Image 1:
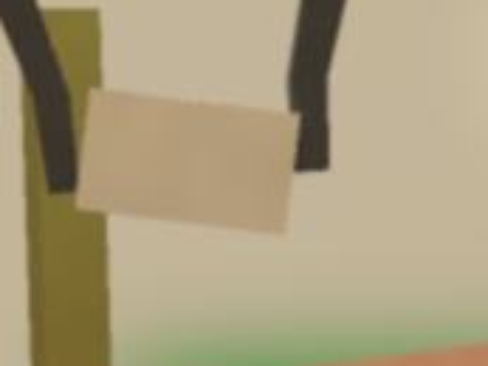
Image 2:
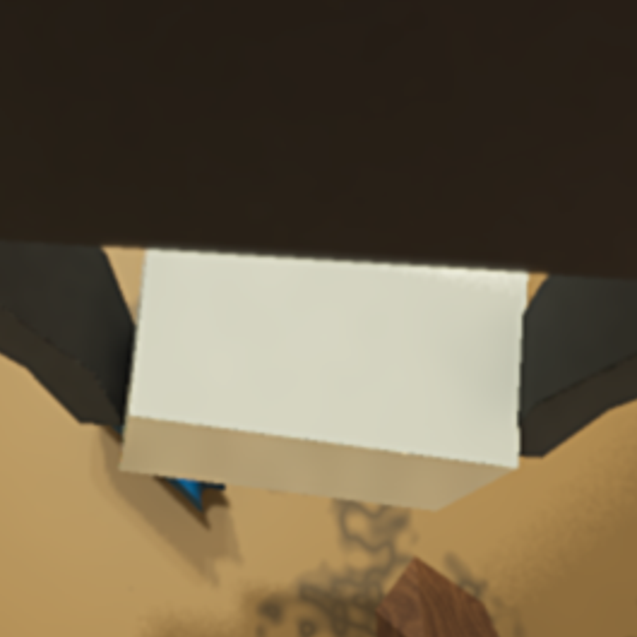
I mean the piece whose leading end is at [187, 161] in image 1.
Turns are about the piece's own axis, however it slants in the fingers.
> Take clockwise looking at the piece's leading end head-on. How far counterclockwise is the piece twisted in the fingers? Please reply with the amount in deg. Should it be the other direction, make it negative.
-12.0

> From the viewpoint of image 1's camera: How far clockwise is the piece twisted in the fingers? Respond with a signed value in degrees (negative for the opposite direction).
12.0
